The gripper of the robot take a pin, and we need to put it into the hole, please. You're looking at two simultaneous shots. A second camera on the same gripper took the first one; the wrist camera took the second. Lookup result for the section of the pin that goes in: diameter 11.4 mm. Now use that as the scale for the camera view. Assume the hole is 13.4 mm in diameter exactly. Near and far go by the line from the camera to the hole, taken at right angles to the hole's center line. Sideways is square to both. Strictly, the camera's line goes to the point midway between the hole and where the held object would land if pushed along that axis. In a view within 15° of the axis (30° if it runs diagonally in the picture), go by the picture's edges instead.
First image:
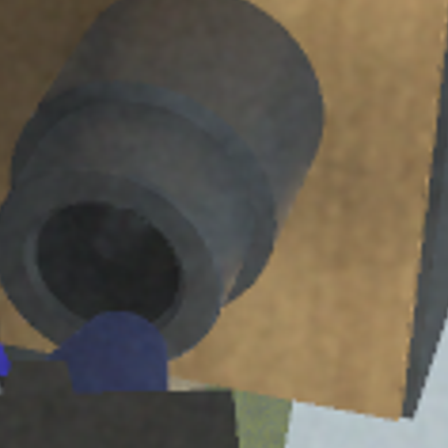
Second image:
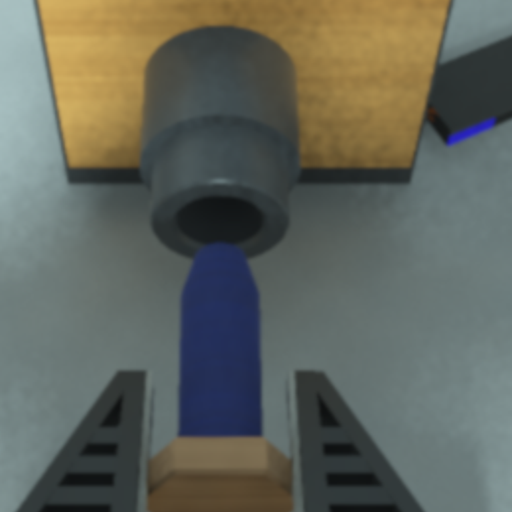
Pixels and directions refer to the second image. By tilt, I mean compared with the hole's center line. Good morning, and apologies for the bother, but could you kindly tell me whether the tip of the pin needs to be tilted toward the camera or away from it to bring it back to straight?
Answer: Toward
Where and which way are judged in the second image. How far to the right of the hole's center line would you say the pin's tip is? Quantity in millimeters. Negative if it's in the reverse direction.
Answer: 0.0
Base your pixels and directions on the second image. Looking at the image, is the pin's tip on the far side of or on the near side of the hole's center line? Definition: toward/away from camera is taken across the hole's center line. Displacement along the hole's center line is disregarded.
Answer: near side
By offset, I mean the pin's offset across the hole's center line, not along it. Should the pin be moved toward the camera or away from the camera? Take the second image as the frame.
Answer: away from the camera
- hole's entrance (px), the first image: (104, 271)
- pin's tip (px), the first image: (124, 347)
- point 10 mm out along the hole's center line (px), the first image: (67, 339)
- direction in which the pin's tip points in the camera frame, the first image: [0.30, -0.66, 0.69]
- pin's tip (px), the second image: (220, 258)
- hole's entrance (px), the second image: (220, 225)
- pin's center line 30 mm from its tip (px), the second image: (220, 442)
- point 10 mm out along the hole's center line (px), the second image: (220, 279)
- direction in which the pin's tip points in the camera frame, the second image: [0.00, -0.87, 0.49]
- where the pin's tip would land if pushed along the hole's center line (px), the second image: (220, 205)
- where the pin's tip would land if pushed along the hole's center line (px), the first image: (158, 282)
